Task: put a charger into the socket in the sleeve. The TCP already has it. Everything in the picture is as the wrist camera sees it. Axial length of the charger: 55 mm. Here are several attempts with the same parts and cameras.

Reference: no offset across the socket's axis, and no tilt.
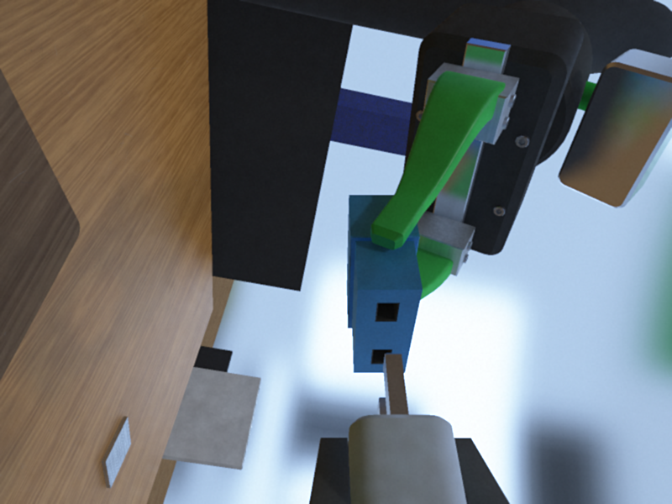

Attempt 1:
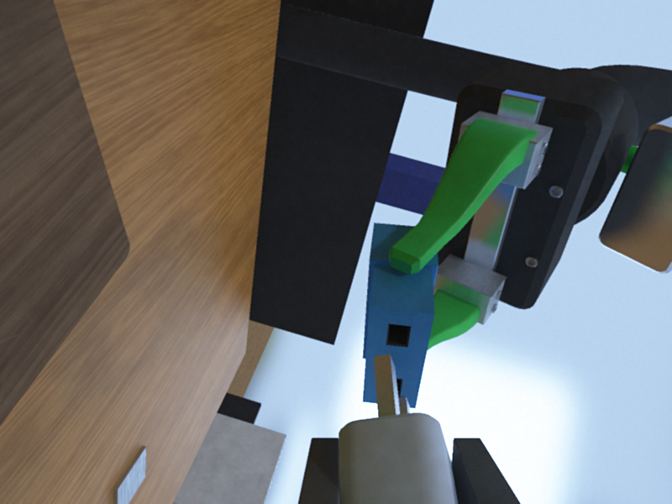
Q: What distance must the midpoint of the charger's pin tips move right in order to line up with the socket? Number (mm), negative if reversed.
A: 0

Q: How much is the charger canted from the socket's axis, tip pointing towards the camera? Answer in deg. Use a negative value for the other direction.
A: 8

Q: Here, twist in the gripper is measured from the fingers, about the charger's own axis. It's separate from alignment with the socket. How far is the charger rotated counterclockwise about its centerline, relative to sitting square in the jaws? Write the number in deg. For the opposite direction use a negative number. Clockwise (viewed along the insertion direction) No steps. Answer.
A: 16
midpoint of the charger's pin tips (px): (393,381)
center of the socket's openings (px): (394,362)
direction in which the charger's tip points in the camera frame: [0.00, -0.71, 0.71]

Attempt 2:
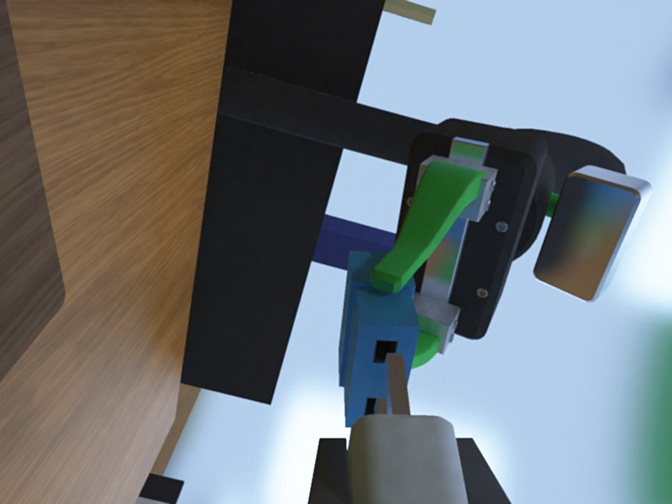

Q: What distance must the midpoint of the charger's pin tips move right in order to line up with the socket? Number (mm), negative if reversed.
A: -2

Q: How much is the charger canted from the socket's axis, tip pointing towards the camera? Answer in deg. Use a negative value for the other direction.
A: 15

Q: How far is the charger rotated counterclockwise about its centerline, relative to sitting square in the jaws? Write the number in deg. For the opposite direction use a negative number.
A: -3
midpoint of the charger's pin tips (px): (387,381)
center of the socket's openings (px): (379,381)
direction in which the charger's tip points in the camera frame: [0.00, -0.71, 0.71]

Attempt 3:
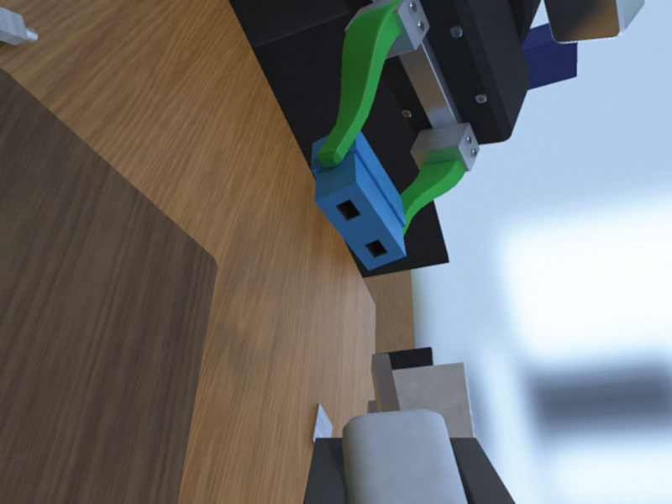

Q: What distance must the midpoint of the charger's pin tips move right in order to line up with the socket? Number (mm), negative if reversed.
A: -1

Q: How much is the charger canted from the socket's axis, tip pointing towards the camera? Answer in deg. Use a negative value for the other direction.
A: -2

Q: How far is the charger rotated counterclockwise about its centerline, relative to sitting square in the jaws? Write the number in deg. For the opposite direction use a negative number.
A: 0
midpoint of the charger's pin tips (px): (376,383)
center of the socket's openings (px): (362,230)
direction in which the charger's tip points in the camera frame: [-0.09, -0.67, 0.74]

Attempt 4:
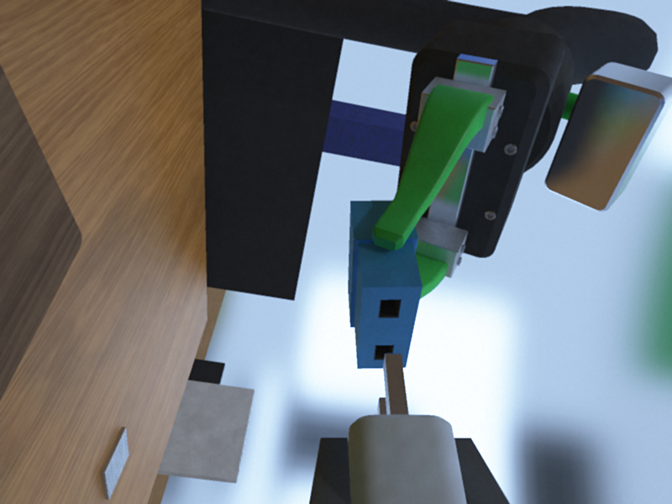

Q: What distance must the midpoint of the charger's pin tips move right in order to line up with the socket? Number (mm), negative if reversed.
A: 1

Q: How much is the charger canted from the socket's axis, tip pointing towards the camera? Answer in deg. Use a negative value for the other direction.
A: 1

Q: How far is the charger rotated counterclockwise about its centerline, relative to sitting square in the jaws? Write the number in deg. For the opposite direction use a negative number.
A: 0
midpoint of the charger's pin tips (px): (388,381)
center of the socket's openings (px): (386,332)
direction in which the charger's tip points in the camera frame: [0.00, -0.71, 0.71]

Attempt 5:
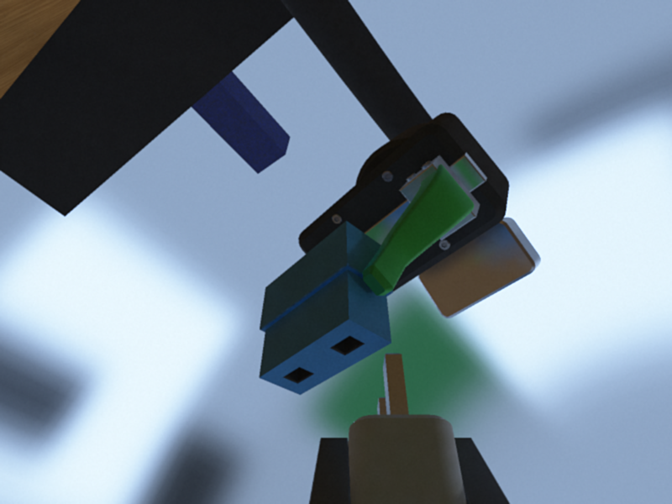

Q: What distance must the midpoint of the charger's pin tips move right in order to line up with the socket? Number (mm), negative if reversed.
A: -18

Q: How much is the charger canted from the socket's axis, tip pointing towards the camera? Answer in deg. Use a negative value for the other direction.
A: 0

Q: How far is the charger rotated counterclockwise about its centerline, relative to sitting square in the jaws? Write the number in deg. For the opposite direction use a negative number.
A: 0
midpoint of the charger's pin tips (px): (388,381)
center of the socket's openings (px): (321,361)
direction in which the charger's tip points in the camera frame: [0.00, -0.71, 0.71]

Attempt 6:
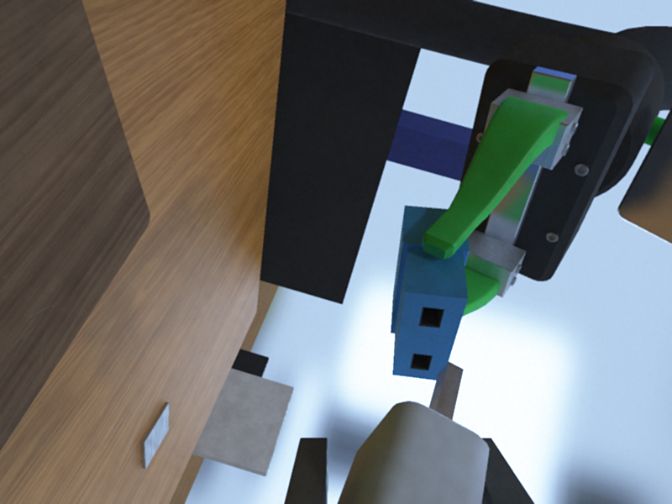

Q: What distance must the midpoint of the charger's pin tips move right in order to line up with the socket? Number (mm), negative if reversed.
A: -2

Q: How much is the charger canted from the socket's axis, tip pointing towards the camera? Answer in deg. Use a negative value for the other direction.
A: -6

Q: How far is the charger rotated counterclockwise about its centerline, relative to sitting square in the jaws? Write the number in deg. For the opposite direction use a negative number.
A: -17
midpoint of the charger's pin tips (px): (432,391)
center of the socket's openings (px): (425,341)
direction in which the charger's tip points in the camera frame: [0.38, -0.58, 0.72]

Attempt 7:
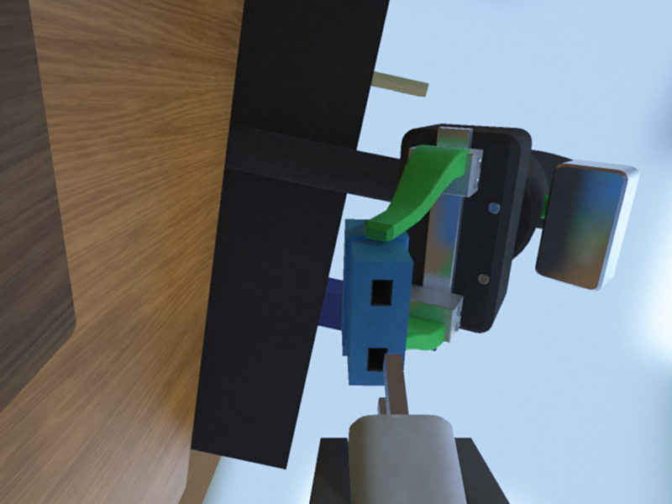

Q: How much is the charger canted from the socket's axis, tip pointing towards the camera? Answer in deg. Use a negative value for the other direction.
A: 24

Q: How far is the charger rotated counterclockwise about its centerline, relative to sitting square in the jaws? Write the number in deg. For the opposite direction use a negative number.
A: 0
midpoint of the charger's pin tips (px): (388,381)
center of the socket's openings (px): (379,327)
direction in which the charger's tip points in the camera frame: [0.00, -0.71, 0.71]
